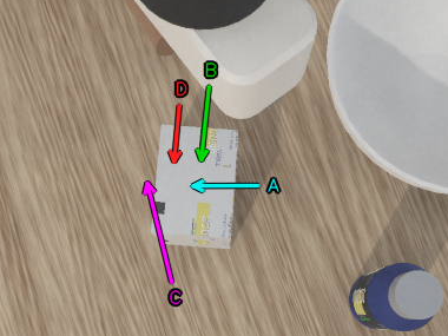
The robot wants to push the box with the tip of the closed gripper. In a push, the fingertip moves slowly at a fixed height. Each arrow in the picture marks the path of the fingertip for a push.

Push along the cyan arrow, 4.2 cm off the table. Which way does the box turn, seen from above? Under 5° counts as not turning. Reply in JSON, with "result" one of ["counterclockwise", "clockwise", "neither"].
{"result": "neither"}
